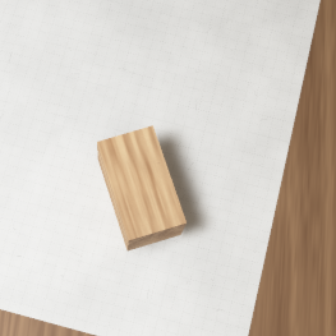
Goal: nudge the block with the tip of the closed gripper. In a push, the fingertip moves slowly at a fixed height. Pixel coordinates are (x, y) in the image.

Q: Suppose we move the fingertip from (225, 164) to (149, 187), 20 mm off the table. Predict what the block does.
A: It slides along with almost no turn.
